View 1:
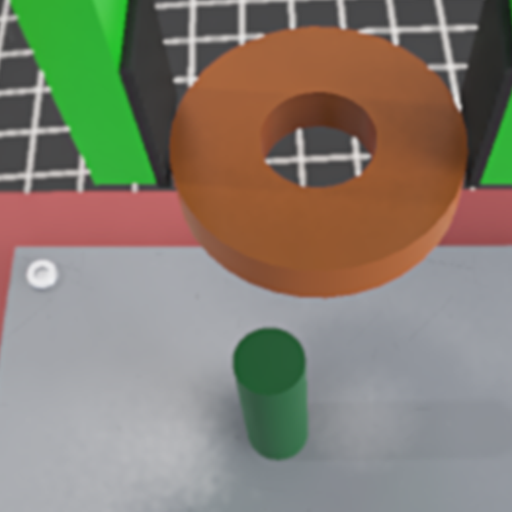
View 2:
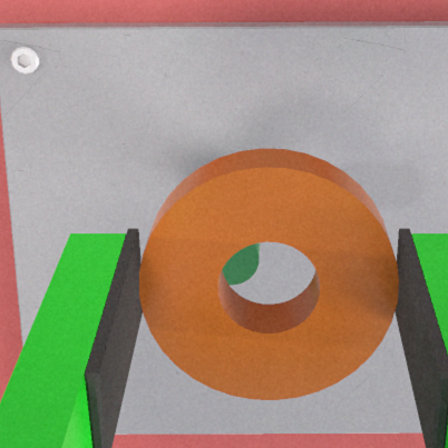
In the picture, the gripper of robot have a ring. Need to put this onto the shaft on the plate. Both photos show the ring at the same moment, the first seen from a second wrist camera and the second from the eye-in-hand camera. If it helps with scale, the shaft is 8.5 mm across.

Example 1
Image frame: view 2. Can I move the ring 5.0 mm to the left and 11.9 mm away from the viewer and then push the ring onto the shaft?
Yes. It's already straight, so go ahead.
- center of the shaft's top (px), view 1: (268, 360)
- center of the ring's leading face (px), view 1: (318, 171)
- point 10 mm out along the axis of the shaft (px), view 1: (264, 325)
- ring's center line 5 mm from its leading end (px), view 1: (318, 143)
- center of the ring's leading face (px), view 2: (268, 261)
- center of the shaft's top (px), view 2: (230, 259)
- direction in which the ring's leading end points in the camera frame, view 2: [0.00, -0.24, 0.97]
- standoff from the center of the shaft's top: 21.5 mm
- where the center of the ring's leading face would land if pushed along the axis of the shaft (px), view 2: (268, 186)
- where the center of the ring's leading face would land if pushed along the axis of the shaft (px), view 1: (318, 270)
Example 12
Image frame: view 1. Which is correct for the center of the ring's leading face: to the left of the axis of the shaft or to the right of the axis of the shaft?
right
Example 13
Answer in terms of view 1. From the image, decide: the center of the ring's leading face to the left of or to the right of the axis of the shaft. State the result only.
right
